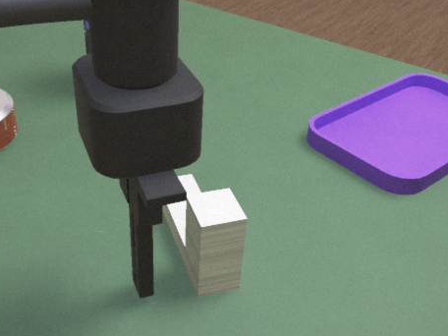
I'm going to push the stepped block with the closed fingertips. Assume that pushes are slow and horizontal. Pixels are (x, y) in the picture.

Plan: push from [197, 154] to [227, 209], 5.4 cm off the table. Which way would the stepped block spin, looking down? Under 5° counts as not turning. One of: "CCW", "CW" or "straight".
CW
